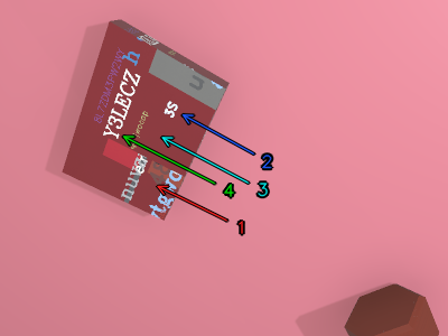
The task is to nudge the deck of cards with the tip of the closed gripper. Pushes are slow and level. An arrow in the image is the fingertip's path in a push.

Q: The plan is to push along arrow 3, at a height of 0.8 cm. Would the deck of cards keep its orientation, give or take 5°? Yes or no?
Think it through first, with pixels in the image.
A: The push goes from (248, 182) to (162, 137).
In the image, it goes mostly left.
The center of mass is at (144, 128).
The push's line passes through the center of mass.
Pushing left, through the center of mass, slides it with almost no turn.
Answer: Yes
